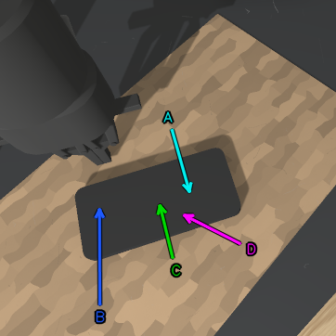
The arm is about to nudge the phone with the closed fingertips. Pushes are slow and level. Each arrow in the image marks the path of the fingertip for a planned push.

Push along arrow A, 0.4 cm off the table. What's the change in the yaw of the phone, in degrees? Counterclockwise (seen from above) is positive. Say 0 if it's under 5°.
-23
